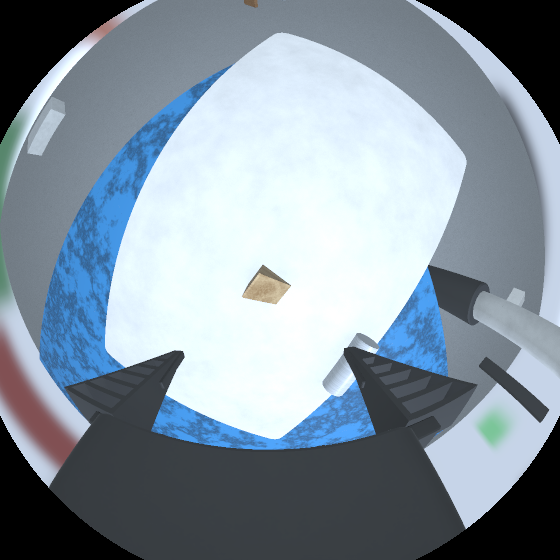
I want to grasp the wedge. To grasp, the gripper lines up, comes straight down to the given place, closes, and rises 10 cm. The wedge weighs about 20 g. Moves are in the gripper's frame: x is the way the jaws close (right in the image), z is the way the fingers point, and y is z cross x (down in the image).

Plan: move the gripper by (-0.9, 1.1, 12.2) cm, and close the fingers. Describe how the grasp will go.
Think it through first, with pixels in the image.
Open fingertips: (224, 299) and (299, 297)
Their height above the table: 2.3 cm
Way in: clear.
The fingers overlap it by 1.0 cm from their tips.
They meet a corner or a slope.
That's too steep for friction to hold.
Answer: It slips out as the fingers close.
